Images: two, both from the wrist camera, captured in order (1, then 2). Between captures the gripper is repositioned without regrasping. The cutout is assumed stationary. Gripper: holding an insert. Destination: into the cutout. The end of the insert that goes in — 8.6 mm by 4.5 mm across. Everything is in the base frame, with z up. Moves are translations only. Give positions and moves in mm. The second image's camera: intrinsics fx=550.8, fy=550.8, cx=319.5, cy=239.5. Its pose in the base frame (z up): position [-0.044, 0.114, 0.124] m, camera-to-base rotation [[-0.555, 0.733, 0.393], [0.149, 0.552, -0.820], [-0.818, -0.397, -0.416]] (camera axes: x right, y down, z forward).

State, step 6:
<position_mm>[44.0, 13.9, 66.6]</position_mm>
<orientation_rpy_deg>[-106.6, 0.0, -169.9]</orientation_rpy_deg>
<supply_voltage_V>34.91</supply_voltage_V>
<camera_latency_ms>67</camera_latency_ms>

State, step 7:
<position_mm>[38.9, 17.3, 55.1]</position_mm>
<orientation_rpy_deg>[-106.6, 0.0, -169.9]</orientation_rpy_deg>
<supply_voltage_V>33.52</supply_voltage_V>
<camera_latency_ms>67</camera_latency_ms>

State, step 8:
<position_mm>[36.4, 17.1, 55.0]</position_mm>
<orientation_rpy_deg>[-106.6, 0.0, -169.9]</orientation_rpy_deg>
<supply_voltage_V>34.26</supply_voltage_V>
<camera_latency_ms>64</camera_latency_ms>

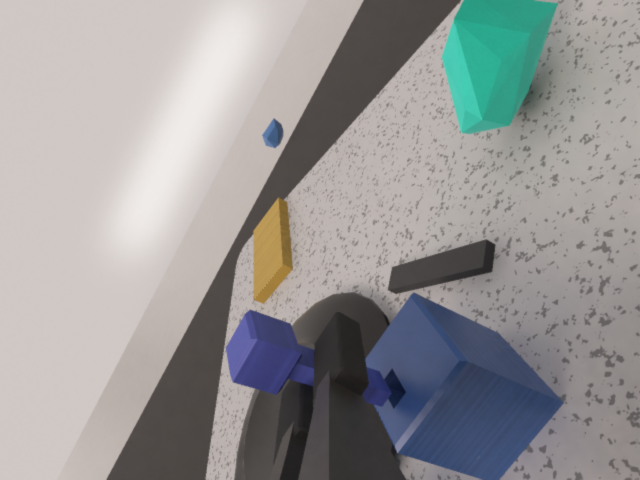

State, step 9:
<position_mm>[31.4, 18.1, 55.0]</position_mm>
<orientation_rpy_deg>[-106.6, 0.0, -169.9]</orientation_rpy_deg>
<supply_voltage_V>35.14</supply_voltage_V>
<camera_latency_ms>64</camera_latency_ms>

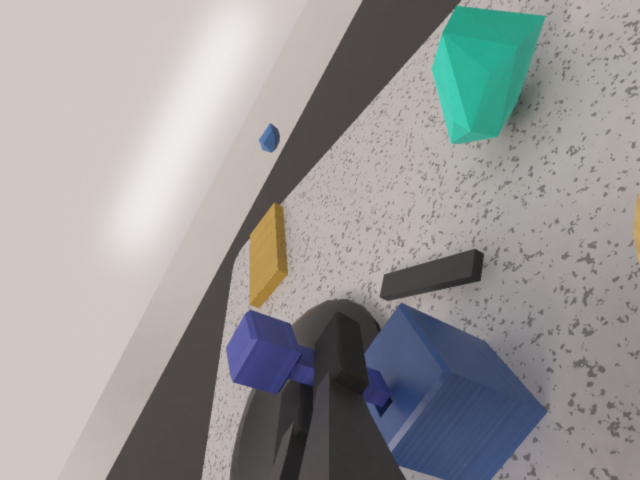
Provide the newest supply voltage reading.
35.14 V

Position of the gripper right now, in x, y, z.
[31.4, 18.1, 55.0]
